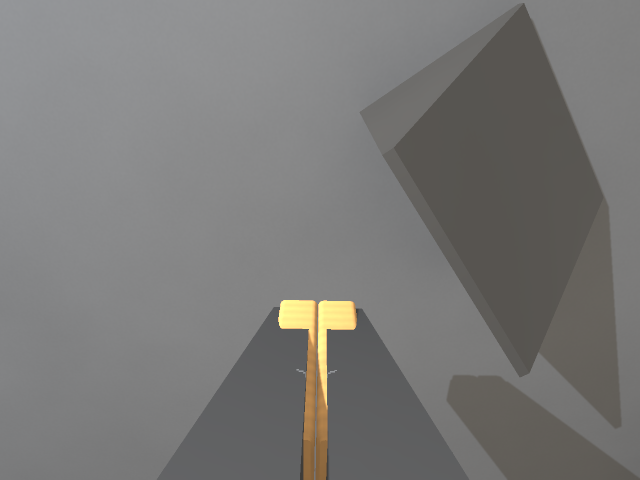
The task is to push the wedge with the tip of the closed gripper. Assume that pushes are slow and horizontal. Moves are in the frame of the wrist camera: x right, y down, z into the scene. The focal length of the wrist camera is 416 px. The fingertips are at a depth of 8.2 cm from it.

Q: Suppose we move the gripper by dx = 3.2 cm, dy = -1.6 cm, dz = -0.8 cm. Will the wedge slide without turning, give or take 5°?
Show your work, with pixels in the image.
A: The push goes from [317, 321] to [497, 238].
In the image, it goes mostly right.
The center of mass is at [481, 185]. Projected to the push's height, it's at [527, 226].
The push's line passes through the center of mass.
Pushing right, through the center of mass, slides it with almost no turn.
Answer: Yes

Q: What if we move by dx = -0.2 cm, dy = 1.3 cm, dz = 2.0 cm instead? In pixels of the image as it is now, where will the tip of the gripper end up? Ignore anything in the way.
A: [310, 357]

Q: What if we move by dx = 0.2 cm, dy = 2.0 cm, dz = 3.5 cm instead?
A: [326, 367]
